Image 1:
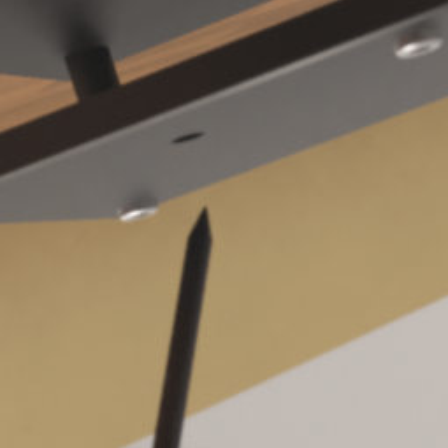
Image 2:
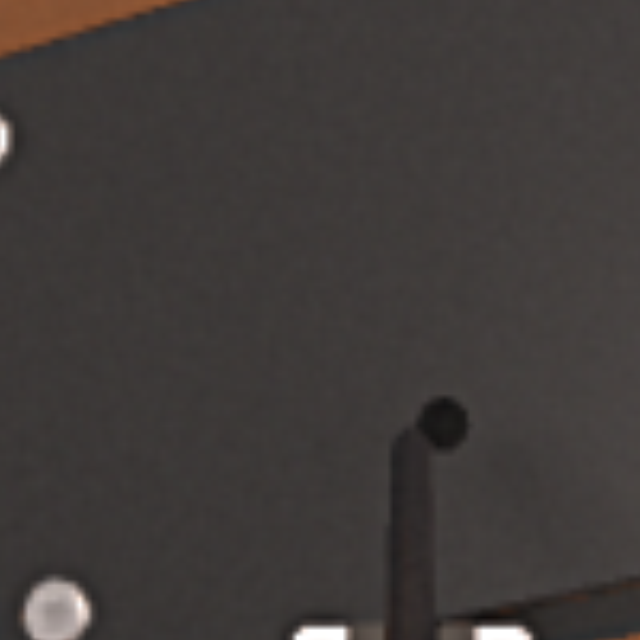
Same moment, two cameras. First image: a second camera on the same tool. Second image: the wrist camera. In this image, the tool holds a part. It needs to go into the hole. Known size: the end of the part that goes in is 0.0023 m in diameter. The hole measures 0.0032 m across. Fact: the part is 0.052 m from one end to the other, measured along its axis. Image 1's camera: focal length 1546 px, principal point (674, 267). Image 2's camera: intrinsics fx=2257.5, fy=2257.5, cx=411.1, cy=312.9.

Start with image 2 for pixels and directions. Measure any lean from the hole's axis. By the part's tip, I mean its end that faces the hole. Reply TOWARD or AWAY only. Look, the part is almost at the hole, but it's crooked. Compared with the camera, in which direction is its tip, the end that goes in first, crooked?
AWAY
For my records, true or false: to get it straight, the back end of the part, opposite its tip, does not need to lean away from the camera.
False
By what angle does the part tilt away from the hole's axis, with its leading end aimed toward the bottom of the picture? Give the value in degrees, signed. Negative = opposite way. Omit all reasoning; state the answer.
-22
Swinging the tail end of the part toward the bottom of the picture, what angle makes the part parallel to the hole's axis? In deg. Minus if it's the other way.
-22
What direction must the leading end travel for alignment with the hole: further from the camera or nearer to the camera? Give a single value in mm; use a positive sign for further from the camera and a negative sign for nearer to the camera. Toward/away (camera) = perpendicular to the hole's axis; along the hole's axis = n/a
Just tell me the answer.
0.5
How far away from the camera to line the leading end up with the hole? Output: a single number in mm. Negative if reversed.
0.5
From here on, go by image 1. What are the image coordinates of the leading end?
(205, 207)
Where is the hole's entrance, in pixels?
(188, 137)
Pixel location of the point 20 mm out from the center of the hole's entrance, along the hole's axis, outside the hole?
(254, 338)
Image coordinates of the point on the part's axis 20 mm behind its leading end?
(173, 404)
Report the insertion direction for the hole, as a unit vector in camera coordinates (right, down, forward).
[-0.32, -0.95, 0.01]
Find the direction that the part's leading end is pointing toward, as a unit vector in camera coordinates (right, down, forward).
[0.00, -0.88, 0.47]
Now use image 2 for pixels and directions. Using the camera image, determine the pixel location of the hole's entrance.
(443, 424)
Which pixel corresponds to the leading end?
(411, 427)
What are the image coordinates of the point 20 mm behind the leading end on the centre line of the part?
(411, 592)
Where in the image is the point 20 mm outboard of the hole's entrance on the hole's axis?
(322, 396)
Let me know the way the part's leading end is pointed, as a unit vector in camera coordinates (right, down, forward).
[0.00, -0.35, 0.94]
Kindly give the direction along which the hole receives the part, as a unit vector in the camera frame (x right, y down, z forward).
[0.32, 0.12, 0.94]
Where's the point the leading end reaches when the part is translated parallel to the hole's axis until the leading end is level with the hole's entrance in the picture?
(448, 435)
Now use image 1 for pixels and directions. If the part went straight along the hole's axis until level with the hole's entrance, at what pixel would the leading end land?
(182, 138)
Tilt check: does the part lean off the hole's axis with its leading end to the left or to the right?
Right
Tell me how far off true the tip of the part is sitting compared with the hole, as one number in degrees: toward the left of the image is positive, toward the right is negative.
-23°
